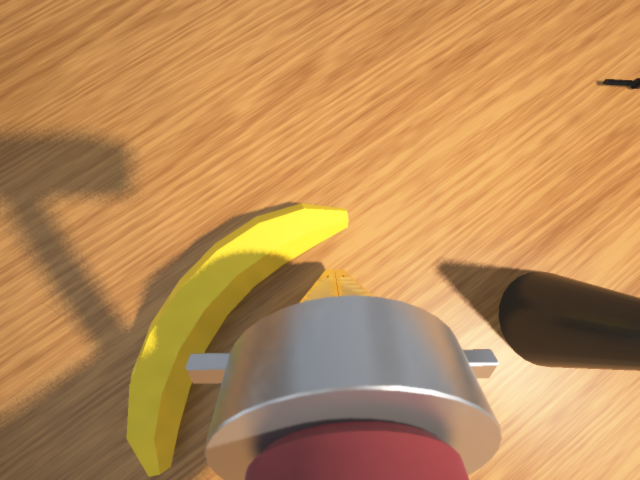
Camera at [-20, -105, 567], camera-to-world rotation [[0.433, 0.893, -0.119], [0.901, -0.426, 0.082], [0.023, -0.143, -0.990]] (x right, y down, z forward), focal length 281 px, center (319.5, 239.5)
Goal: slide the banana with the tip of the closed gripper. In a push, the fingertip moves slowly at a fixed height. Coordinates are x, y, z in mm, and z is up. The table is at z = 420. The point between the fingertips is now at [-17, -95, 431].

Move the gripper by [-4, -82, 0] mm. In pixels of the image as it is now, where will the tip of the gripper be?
[171, 346]

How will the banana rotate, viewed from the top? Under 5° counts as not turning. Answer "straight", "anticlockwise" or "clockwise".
clockwise

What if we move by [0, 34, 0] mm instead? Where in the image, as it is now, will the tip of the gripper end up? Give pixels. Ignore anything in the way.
[395, 246]
